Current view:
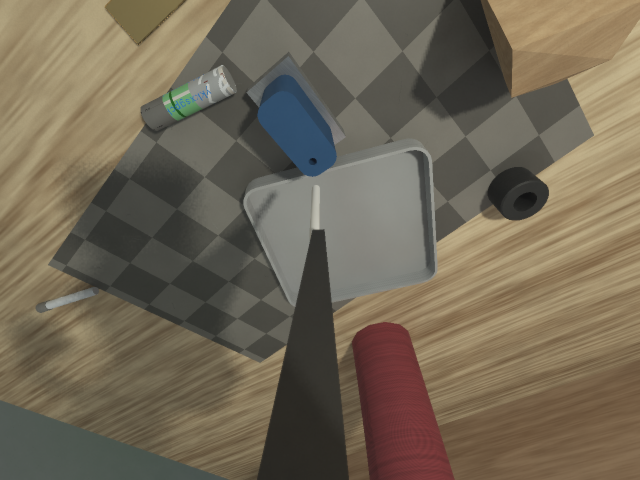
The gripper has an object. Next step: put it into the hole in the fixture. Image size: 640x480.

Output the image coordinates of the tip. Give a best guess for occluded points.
[315, 188]

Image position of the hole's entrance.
[312, 161]

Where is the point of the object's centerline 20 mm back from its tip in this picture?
[315, 208]

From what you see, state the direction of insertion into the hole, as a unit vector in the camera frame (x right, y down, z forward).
[-0.06, -0.61, 0.79]

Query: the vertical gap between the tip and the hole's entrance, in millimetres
33.1

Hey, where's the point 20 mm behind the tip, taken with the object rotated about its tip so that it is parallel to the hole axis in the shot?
[317, 207]

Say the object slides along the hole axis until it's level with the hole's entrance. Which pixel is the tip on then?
[313, 162]

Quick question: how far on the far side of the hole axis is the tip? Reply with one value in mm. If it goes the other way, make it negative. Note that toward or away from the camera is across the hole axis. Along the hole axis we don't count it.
0.7

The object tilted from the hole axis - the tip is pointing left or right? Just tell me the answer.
Right

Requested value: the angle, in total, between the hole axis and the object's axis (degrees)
4
